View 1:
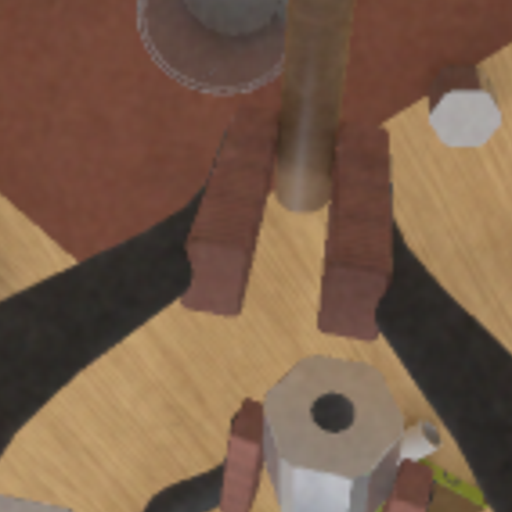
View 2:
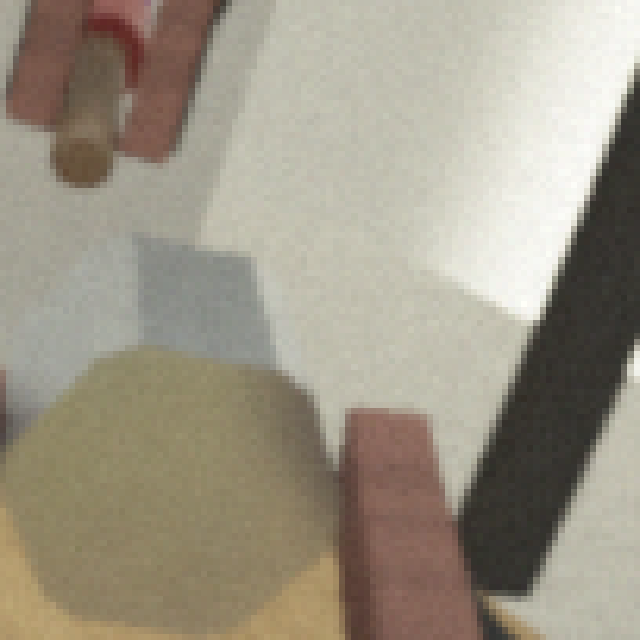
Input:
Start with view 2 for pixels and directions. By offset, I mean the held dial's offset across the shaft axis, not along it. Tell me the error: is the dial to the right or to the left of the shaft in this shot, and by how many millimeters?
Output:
To the right, 10.0 millimeters

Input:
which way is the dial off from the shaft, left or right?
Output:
right

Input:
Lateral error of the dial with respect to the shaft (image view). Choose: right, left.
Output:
Right

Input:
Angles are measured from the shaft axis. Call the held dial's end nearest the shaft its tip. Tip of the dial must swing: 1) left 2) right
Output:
2
